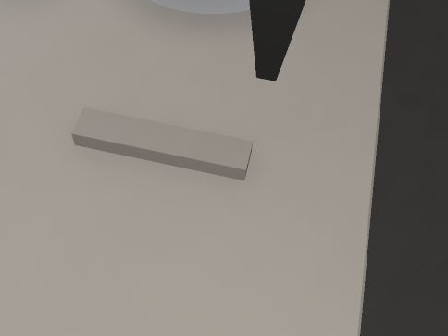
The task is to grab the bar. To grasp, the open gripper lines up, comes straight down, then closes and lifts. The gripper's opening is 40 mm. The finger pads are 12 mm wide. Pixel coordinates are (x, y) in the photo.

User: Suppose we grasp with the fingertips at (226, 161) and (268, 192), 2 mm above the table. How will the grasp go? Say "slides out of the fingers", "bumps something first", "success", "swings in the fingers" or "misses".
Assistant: bumps something first
